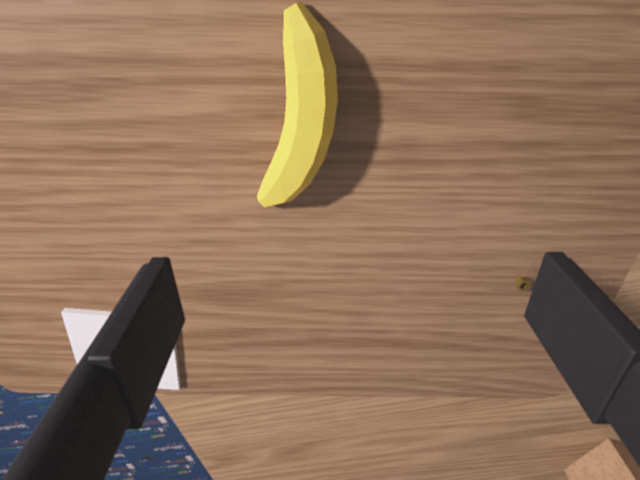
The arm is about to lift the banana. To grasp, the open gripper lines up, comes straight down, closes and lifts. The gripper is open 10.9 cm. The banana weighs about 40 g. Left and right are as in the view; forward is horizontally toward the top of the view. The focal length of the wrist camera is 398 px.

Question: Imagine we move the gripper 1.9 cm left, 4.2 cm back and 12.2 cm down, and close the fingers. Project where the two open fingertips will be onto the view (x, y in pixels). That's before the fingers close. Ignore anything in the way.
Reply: (218, 220) and (393, 218)

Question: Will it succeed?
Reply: No.

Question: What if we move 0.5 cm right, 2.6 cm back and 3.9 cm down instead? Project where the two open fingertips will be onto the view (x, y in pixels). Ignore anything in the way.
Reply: (229, 280) and (485, 276)

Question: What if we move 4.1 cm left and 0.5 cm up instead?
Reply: (36, 301) and (404, 296)

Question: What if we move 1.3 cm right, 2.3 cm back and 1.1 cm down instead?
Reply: (236, 321) and (538, 317)

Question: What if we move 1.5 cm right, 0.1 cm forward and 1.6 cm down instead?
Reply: (236, 257) and (556, 253)
